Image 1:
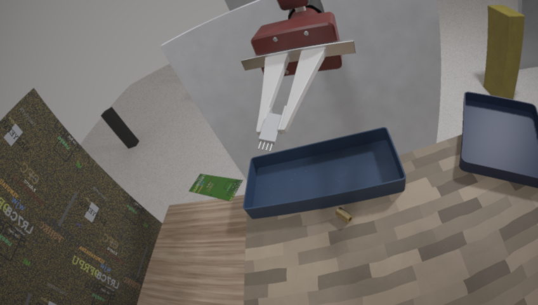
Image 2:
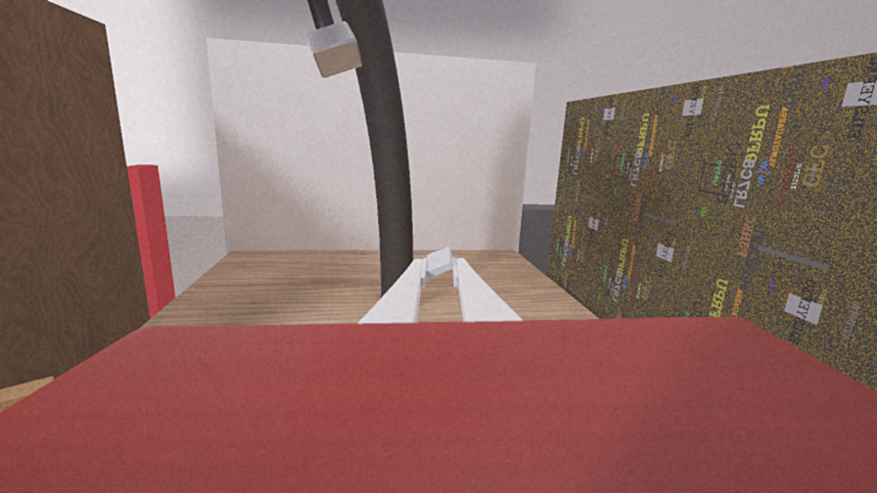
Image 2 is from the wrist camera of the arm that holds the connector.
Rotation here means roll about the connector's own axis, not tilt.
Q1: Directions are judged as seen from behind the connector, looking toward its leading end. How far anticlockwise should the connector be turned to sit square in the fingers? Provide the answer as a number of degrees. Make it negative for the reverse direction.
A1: -22

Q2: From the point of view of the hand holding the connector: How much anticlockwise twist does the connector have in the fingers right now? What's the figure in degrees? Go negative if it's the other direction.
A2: 22

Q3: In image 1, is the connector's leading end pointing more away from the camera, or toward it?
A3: Toward

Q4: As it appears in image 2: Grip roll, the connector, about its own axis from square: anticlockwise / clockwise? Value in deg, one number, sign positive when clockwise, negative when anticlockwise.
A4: -22
